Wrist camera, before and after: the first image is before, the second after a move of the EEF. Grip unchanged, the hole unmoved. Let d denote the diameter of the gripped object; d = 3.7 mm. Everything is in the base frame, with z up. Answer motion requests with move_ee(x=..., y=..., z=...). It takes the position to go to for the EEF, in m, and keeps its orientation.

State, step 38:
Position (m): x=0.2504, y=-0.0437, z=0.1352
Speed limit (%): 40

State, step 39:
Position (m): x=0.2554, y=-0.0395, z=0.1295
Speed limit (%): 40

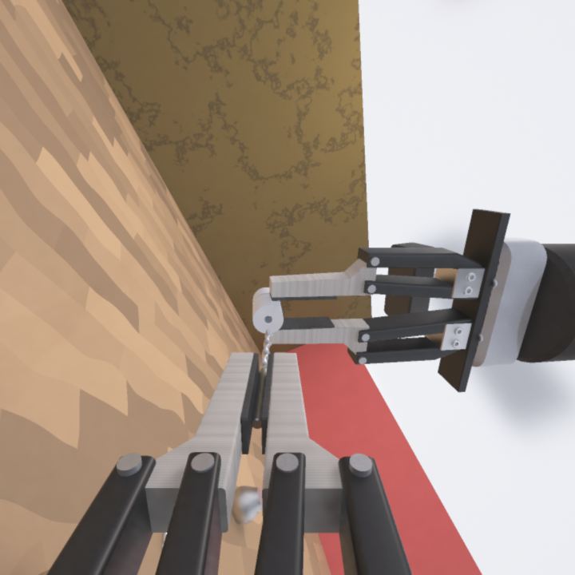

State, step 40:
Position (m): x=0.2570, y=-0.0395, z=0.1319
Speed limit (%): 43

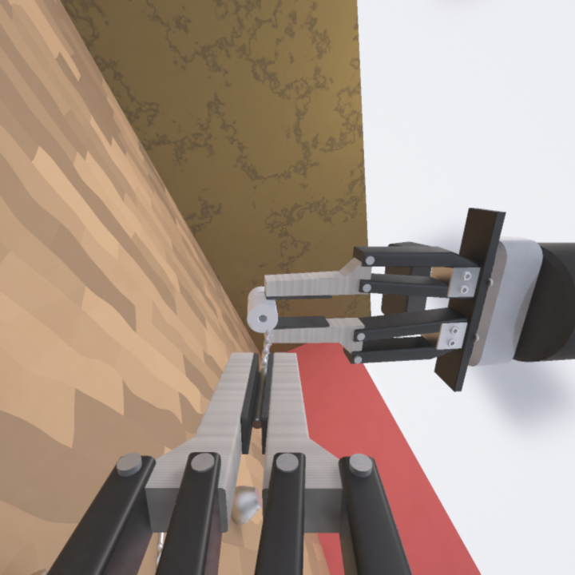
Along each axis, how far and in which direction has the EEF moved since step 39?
x=0.0016, y=0.0000, z=0.0024
